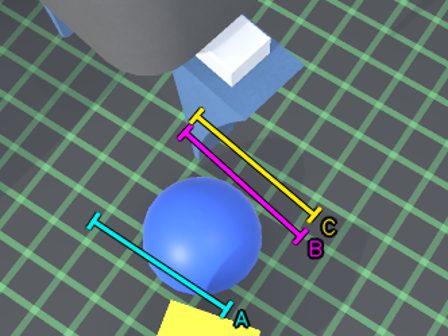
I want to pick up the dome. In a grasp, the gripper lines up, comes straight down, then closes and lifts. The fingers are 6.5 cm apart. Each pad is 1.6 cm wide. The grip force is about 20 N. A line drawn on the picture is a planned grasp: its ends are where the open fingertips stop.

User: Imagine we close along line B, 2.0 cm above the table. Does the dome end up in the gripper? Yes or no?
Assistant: No
